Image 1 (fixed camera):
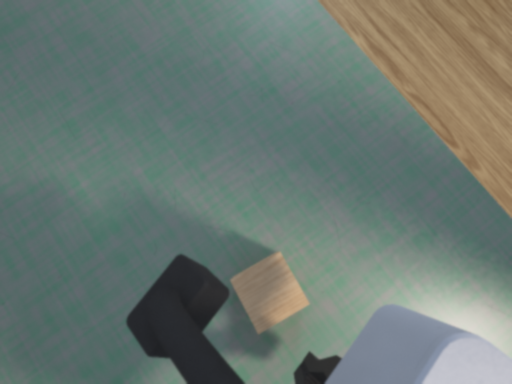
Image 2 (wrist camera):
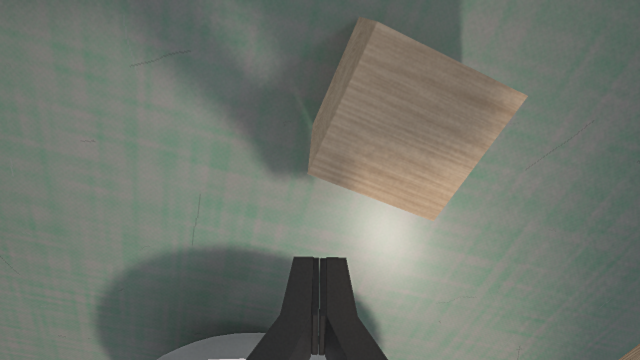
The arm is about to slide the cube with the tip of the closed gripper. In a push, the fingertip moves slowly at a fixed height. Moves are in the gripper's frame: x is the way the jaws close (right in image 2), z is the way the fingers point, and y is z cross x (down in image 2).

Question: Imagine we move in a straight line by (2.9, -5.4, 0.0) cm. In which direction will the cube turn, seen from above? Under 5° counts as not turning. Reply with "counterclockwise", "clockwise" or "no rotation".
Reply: counterclockwise
